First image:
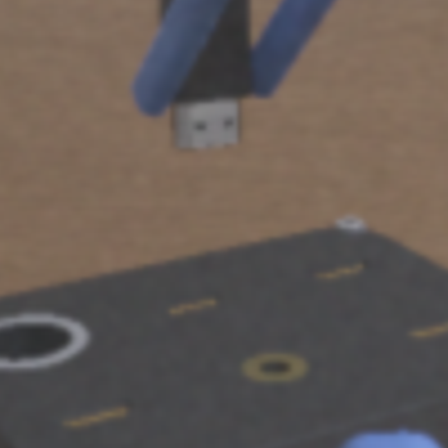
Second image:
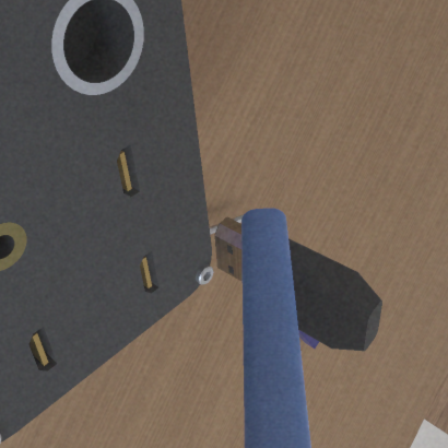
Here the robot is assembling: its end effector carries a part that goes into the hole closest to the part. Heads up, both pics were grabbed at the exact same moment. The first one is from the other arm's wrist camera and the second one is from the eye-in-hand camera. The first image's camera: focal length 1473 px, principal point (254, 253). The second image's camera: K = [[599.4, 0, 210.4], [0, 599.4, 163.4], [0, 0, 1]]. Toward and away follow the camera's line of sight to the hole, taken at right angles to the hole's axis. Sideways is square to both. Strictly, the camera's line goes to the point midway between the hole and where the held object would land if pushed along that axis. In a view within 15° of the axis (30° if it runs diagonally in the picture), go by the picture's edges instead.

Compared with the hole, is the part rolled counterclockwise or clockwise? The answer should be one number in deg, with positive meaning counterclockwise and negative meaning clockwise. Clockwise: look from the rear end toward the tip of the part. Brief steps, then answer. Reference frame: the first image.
Across its tip, its midline runs from (177, 149) to (241, 140)
Matched to the hole, that would run from (177, 149) to (241, 140)
So it's rolled about 0°
Answer: 0

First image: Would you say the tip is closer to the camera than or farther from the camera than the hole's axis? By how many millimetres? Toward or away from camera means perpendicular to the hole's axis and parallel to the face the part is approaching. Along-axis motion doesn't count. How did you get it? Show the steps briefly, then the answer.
The first image: tip at (209, 145), hole at (190, 303)
The second image: tip at (221, 245), hole at (127, 173)
Let g be the gap along the axis, d the offset away from the first image's camera, and s the offset to the right in the first image
s ≈ 5.1 mm
In the first image it looks 30.4 mm out along the axis: 0.92 g + 0.39 d = 30.4
In the second image it looks 3.6 mm across the axis (down is positive): -0.44 d + 0.9 s = 3.6
Solving: g = 32.1 mm, d = 2.2 mm
Answer: Farther, 2.2 mm

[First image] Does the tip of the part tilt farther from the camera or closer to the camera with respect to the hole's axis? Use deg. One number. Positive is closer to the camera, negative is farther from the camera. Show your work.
If it were straight, the part would be seen about 73° from end-on
It's seen about 79° from end-on
Its rear end leans 79 - 73 = 6° farther from the camera, so its tip points closer to the camera
Answer: 6
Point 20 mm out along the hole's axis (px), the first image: (186, 208)
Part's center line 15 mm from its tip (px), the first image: (206, 67)
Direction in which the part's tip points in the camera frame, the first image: [0.03, 0.97, 0.26]
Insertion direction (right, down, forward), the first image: [0.03, 0.93, 0.36]
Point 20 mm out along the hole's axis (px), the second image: (182, 204)
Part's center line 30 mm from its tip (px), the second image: (342, 309)
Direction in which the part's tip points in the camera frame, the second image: [-0.77, -0.34, 0.54]
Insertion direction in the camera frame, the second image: [-0.70, -0.34, 0.62]
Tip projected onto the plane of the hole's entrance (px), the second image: (131, 191)
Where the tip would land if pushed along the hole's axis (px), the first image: (215, 297)

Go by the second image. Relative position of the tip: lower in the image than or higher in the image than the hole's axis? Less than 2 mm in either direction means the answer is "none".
Lower

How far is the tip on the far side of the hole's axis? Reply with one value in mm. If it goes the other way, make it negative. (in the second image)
4.4

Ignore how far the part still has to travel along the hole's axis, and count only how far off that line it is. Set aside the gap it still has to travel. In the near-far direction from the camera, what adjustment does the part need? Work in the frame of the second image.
Move it nearer the camera.
